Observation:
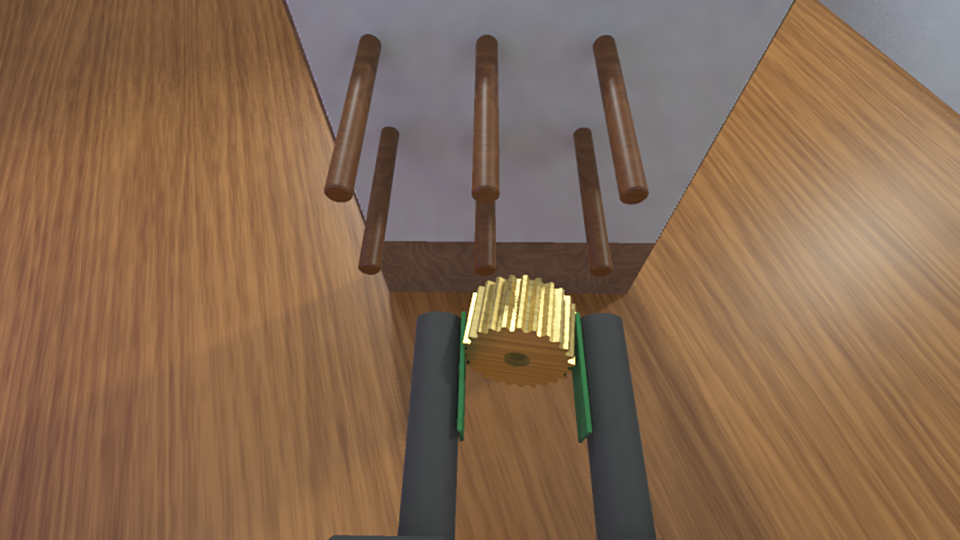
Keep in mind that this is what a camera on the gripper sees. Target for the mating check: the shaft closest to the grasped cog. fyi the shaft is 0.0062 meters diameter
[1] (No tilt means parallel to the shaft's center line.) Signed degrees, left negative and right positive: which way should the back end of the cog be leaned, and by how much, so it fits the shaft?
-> +8°
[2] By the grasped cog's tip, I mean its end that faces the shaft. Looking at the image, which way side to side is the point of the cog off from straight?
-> Right
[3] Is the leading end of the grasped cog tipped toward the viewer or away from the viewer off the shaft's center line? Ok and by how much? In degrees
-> 11° away
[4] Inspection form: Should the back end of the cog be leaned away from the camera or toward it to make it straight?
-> The back end should be leaned 11° away from the camera.
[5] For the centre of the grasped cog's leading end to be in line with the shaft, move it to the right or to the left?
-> Left
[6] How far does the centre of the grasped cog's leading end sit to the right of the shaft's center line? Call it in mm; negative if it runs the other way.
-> 9.9
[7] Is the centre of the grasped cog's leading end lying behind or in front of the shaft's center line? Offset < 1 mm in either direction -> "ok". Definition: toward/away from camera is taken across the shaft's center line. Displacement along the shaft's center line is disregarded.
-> In front
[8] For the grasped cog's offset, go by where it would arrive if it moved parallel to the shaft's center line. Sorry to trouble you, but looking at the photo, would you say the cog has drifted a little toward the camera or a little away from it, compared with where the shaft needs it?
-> toward
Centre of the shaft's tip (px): (484, 271)
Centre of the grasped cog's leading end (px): (522, 309)
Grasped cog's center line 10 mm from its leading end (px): (518, 342)
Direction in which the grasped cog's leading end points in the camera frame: [0.16, -0.75, 0.65]
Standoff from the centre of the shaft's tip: 13.9 mm
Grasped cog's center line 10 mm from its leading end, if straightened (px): (524, 346)
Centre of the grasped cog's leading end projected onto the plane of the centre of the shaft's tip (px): (521, 262)
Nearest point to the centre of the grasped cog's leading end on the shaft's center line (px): (484, 316)
